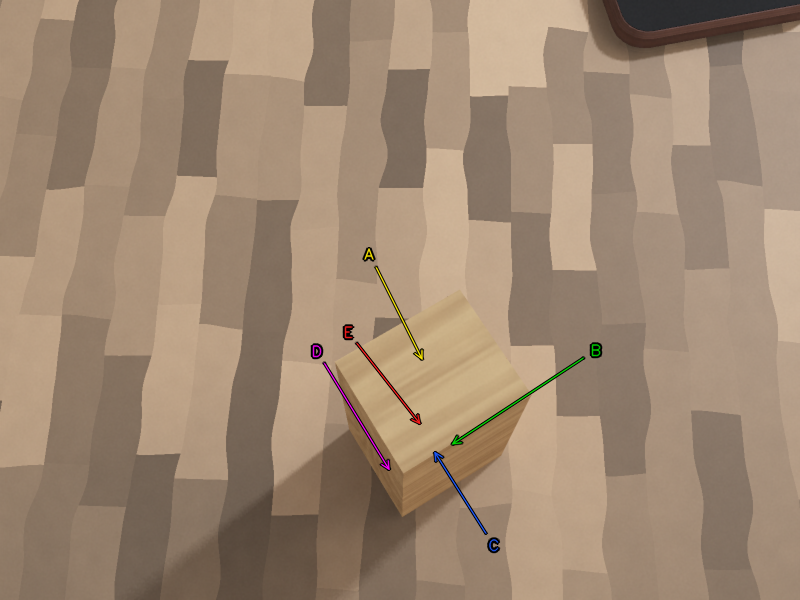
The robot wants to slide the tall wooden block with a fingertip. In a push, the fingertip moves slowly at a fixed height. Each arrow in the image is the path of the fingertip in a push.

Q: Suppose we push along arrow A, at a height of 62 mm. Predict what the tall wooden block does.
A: It starts to tip over.

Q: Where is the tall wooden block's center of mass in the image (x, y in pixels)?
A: (428, 414)
